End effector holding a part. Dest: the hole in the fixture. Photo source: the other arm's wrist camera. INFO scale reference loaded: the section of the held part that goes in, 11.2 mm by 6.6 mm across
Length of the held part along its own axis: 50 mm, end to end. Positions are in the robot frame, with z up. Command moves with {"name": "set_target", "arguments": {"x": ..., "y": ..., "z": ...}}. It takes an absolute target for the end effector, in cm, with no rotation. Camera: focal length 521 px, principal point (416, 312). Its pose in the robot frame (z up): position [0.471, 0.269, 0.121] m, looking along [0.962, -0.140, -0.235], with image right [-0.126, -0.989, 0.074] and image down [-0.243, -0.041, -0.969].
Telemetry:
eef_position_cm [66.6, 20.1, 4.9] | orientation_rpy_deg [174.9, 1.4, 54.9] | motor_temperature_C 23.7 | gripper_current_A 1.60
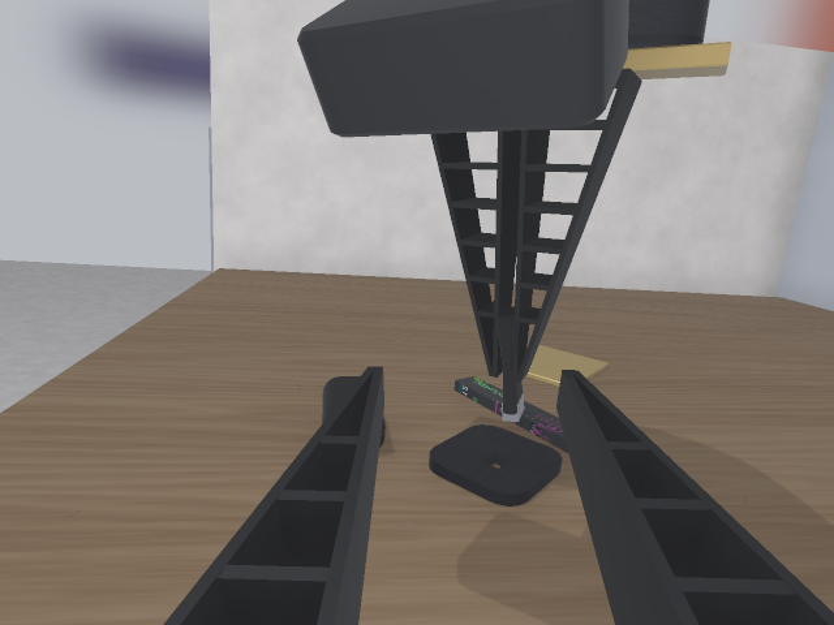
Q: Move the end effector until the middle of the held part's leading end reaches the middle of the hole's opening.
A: {"name": "set_target", "arguments": {"x": 66.7, "y": 20.6, "z": 2.6}}
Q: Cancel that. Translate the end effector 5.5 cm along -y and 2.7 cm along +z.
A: {"name": "set_target", "arguments": {"x": 66.6, "y": 14.6, "z": 7.6}}
